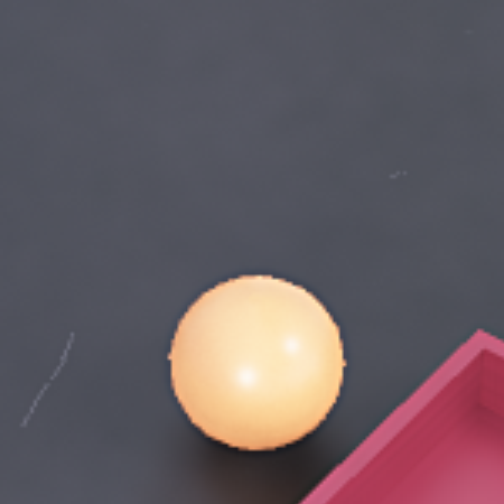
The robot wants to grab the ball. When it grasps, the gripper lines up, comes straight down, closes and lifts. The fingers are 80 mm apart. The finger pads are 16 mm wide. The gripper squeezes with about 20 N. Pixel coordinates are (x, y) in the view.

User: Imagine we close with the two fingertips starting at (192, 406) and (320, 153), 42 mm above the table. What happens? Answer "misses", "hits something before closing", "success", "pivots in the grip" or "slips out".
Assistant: misses
